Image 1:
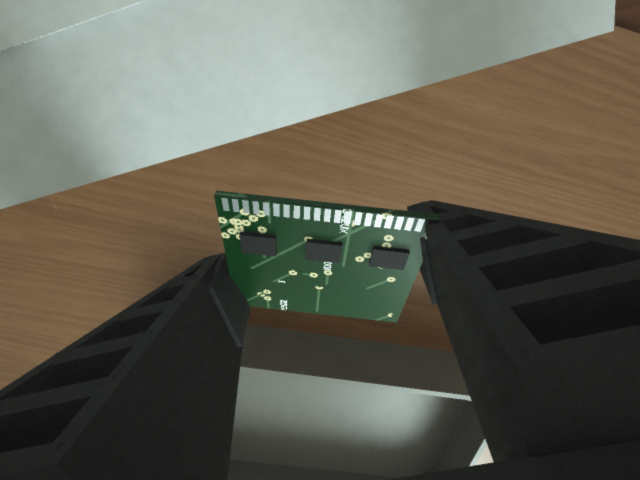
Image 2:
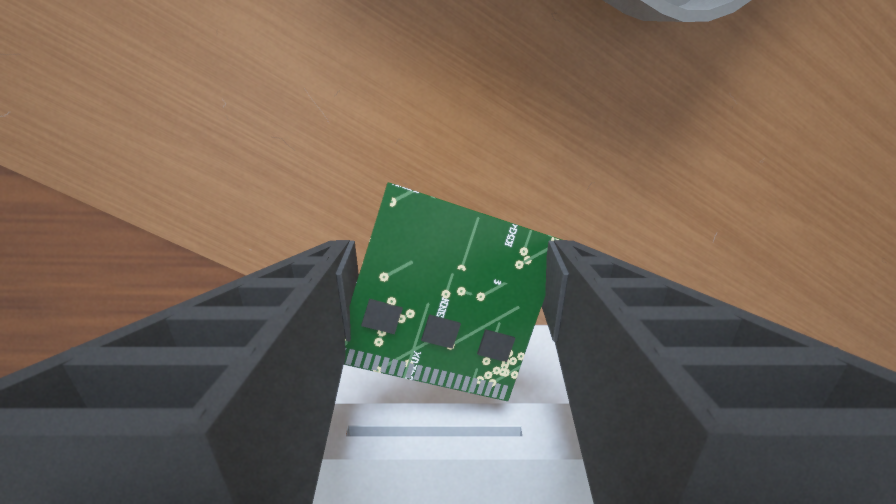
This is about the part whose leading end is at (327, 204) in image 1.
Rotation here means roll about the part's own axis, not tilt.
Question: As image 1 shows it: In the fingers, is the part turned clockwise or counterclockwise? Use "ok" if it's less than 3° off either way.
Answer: clockwise
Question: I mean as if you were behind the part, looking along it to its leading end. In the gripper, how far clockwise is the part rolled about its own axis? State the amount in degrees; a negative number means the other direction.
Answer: -12
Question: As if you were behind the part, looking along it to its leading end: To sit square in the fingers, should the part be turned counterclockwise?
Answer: no
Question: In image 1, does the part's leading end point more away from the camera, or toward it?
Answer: toward
